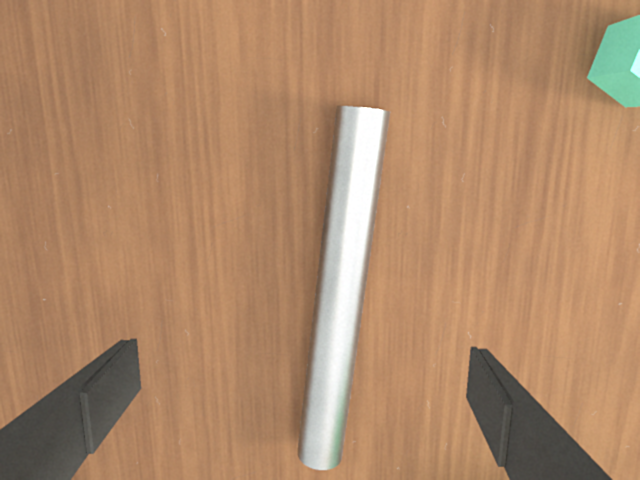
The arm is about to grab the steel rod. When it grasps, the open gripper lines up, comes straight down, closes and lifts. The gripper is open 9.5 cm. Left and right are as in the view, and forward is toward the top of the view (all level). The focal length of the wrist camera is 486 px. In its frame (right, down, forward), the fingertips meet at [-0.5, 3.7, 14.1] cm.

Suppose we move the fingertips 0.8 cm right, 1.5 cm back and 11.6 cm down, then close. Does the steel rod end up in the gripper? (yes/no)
yes

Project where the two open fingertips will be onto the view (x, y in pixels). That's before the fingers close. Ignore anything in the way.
[243, 283] and [423, 286]

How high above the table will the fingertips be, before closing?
0.7 cm
